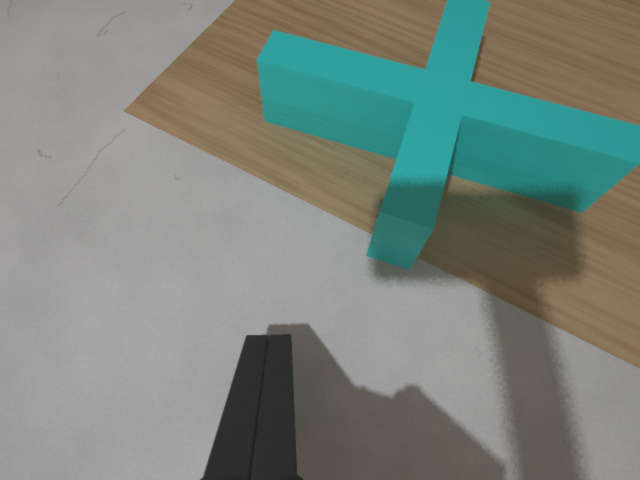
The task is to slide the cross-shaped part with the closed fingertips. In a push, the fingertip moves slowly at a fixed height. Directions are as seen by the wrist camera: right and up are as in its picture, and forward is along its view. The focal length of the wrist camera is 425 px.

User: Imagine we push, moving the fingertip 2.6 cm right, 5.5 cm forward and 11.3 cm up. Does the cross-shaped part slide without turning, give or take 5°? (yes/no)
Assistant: no

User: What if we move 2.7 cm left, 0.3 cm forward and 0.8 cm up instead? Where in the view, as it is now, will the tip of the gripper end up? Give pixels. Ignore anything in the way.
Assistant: [178, 331]

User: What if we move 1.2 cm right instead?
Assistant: [313, 363]

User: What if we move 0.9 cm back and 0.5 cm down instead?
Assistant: [265, 394]
